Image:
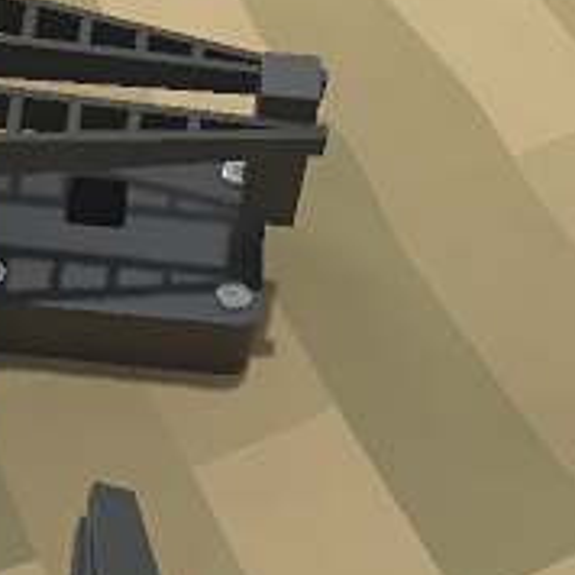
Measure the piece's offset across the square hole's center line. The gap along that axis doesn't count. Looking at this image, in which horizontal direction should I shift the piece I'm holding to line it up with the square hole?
To the left.
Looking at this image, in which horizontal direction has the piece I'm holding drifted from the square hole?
To the right.
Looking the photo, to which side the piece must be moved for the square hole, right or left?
Left
